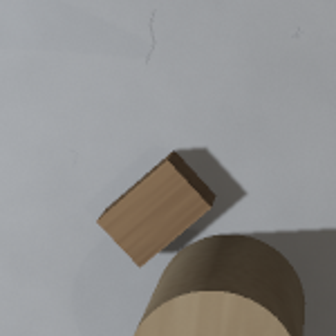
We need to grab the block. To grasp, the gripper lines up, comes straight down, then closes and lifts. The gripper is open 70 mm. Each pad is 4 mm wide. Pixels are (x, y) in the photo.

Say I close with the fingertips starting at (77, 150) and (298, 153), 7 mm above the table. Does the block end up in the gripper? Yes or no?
No
